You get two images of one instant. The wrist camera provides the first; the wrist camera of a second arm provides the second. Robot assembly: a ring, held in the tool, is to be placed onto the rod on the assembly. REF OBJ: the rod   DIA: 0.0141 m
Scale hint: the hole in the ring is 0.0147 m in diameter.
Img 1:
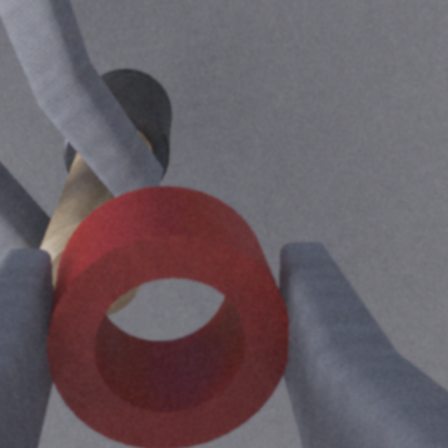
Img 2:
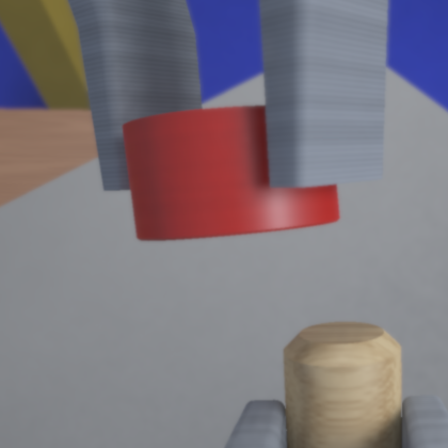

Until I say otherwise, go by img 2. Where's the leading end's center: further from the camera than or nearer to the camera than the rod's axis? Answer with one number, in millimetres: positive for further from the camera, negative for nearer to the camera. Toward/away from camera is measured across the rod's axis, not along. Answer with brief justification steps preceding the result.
Img 2: leading end at x=240, y=229, rod at x=341, y=332
Img 1: leading end at x=162, y=283, rod at x=87, y=278
Let g be the gap along the axis, d the offset away from img 2's camera, and s the offset to the right in img 2
s ≈ -11.4 mm
In img 2 it looks 12.3 mm out along the axis: 0.96 g + 0.26 d + 0.02 s = 12.3
In img 1 it looks 8.2 mm across the axis (right is positive): 0.84 d - 0.55 s = 8.2
Solving: g = 12.4 mm, d = 2.3 mm
Final answer: 2.3

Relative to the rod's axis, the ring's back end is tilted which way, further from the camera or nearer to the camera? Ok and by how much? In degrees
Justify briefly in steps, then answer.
Leading end at x=240, y=229
10 mm back along its center line: x=231, y=144
If it were straight, that would be at x=236, y=143
The difference has a component of 0.4 px further from the camera
At about 0.71 px/mm, that's 0.4 / 0.71 = 0.6 mm
Its back end leans asin(0.6 / 10) = 3° that way, so its leading end points nearer to the camera
Final answer: 3° further

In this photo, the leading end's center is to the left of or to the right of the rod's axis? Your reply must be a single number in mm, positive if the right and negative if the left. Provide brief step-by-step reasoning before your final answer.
Leading end at x=240, y=229, rod at x=341, y=332
Gap along the axis ≈ 12.3 mm
Pushed straight on, it lands at x=246, y=331
Its miss has a component of 95.6 px to the left
Scale that way ≈ 8.37 px/mm
Offset = 95.6 / 8.37 = 11.4 mm
Final answer: -11.4
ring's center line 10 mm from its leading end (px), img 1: x=168, y=332
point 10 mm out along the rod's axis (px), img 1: x=77, y=320
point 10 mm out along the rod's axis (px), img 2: x=339, y=248
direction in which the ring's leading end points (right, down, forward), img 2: [0.09, 0.99, 0.12]
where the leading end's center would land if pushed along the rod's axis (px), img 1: x=164, y=235

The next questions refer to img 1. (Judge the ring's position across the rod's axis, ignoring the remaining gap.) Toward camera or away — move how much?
7.5 mm away from the camera.

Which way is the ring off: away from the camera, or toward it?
toward
